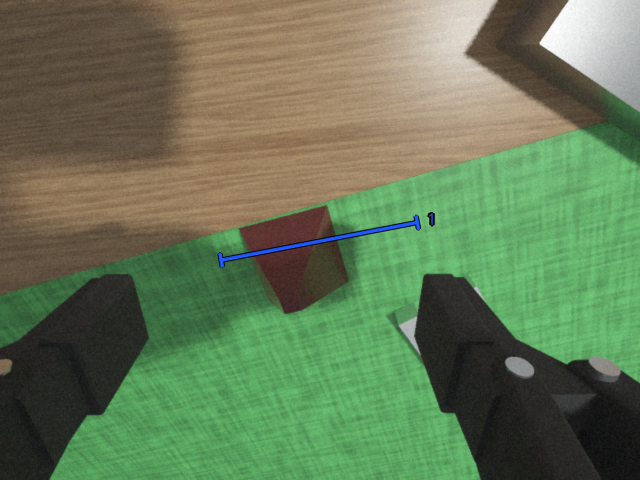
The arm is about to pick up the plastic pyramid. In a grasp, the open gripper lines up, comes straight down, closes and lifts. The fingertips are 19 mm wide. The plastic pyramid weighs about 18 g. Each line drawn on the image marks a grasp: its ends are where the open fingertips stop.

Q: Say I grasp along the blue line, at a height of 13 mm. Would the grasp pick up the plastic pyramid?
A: Yes
